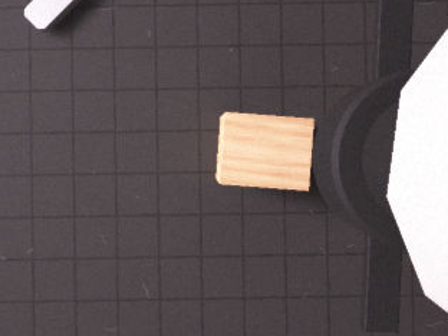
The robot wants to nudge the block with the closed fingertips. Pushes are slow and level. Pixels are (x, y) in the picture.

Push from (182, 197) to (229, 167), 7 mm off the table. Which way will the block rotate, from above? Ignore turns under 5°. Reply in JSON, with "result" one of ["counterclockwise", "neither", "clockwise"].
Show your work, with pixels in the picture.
In the picture, it goes mostly right.
The center of mass is at (261, 150).
The push's line passes through the center of mass.
Pushing right, through the center of mass, slides it with almost no turn.
Answer: {"result": "neither"}
